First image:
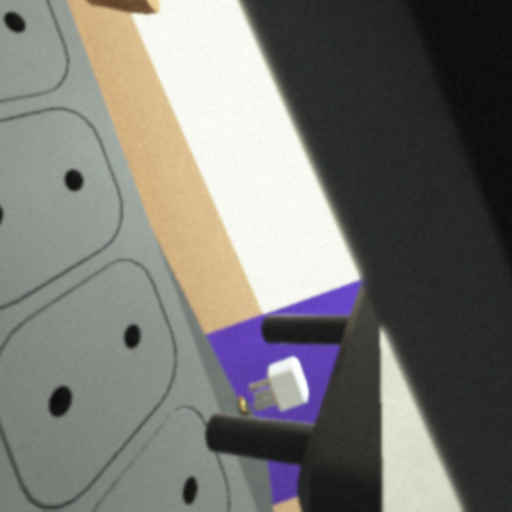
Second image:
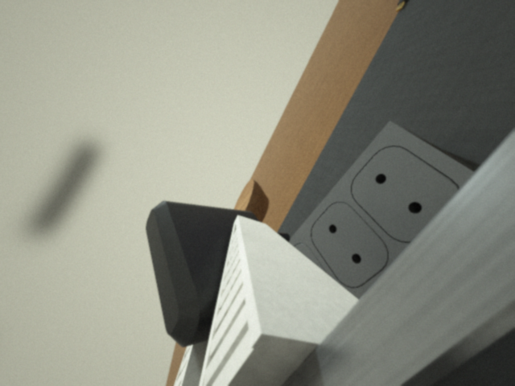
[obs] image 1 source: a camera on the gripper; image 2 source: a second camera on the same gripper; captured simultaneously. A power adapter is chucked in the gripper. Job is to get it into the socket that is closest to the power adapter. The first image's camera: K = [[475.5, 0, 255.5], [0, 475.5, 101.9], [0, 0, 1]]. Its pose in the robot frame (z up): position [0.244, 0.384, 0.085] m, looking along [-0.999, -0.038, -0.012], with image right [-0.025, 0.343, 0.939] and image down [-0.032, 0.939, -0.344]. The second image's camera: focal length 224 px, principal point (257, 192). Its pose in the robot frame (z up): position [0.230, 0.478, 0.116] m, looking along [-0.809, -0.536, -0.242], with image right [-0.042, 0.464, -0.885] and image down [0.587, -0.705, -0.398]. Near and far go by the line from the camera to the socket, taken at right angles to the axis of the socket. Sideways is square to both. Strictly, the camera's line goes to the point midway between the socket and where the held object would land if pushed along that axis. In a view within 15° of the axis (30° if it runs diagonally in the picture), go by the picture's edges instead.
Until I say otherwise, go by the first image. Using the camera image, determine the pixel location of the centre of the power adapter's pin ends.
(242, 374)
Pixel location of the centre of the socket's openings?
(99, 365)
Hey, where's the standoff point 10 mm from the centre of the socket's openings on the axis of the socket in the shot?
(135, 364)
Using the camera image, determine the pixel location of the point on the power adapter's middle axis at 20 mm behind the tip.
(368, 382)
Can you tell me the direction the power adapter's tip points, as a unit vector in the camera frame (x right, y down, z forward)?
[-0.85, 0.22, 0.48]
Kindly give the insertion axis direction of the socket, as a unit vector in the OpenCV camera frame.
[-0.82, 0.29, 0.48]
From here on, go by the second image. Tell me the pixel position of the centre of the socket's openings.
(343, 243)
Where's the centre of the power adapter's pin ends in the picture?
(300, 254)
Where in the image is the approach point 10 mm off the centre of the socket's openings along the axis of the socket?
(332, 243)
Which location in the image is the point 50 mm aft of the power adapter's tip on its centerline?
(182, 259)
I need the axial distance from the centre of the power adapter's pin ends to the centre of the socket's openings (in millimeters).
36.6 mm
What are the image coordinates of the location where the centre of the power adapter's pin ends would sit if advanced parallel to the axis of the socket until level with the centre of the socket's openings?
(348, 248)
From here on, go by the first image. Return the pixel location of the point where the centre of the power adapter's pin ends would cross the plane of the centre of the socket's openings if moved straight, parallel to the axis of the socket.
(85, 377)
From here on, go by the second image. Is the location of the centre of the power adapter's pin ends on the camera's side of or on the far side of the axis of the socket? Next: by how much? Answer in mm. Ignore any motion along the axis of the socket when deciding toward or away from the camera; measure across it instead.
Camera's side, 1.8 mm
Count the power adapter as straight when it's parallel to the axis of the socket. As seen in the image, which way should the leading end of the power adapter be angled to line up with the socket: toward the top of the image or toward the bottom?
top
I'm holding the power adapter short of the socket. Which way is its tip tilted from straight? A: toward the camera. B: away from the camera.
B
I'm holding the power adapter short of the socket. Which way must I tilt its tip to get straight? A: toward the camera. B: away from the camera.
A
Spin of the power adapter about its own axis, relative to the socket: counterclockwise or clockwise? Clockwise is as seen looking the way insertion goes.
Counterclockwise
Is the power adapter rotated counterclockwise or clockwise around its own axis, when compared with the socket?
Counterclockwise
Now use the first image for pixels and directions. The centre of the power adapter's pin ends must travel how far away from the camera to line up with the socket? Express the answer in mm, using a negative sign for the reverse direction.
+3.0
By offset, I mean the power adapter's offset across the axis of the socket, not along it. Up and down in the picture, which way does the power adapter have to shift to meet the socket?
Up
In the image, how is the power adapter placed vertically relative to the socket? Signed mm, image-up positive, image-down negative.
-1.9 mm
